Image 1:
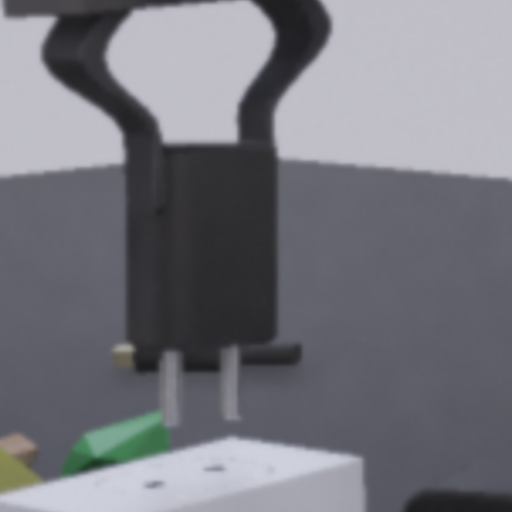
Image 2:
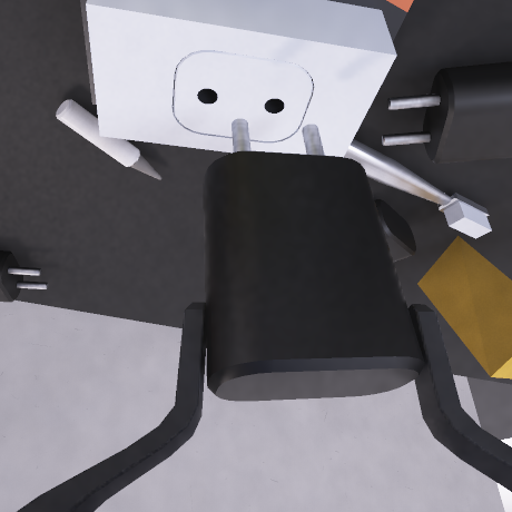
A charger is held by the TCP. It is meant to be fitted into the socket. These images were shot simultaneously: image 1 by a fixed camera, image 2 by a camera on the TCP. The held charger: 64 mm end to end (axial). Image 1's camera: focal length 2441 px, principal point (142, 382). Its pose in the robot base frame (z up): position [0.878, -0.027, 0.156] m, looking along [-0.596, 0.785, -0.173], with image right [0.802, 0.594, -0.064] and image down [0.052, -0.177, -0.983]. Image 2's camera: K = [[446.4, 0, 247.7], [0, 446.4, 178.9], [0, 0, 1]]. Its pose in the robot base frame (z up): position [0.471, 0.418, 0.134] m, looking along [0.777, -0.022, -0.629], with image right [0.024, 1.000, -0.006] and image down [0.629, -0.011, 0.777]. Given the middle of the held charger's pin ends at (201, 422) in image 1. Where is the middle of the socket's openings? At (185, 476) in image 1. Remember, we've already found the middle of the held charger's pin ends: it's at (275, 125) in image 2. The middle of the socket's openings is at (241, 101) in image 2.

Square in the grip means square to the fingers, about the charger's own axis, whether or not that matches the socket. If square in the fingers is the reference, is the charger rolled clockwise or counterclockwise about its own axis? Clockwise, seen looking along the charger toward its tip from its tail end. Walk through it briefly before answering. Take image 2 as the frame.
Across its tip, its midline runs from (231, 122) to (317, 128)
Square in the fingers, that would run from (231, 127) to (318, 123)
So it's rolled about 10° clockwise
Answer: Clockwise

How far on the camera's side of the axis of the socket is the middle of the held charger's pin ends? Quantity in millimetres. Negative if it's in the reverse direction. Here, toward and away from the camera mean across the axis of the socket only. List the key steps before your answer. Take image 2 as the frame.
Image 2: tip at (275, 125), socket at (241, 101)
Image 1: tip at (201, 422), socket at (185, 476)
Let g be the gap along the axis, d the offset away from image 2's camera, and s the offset to the right in image 2
s ≈ 9.1 mm
In image 2 it looks 6.1 mm out along the axis: 0.66 g + 0.75 d - 0.04 s = 6.1
In image 1 it looks 12.3 mm out along the axis: 0.98 g - 0.13 d + 0.17 s = 12.3
Solving: g = 10.8 mm, d = -0.9 mm
Answer: 0.9

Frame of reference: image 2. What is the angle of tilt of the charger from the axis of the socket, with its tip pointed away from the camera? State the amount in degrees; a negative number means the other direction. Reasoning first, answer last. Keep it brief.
If it were straight, the charger would be seen about 44° from end-on
It's seen about 46° from end-on
Its tail end leans 46 - 44 = 2° farther from the camera, so its tip points closer to the camera
Answer: -2

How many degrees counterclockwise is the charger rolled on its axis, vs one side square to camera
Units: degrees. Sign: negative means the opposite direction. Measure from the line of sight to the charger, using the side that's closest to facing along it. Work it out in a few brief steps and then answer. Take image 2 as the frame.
Across its tip, its midline runs from (231, 122) to (317, 128)
Square to the camera, that would run from (231, 133) to (319, 118)
So it's rolled about 20° clockwise
Answer: -20

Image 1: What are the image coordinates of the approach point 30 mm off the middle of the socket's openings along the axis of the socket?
(176, 346)

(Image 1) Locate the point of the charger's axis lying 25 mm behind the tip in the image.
(202, 313)

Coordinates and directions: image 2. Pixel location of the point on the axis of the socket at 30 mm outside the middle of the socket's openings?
(239, 185)

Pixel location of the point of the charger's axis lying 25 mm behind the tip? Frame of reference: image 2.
(287, 203)

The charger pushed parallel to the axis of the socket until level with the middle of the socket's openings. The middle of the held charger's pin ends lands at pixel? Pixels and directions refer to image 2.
(273, 98)

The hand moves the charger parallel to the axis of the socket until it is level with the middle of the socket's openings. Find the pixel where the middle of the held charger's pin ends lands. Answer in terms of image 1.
(204, 468)

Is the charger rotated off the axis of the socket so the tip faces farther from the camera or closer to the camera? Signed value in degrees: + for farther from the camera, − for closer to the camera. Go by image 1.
-3

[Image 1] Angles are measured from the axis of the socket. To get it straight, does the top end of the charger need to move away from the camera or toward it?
Toward

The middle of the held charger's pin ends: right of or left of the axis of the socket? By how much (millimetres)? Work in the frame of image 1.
4.6 mm right

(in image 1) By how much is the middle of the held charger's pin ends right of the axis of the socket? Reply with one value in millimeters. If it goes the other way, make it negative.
4.6
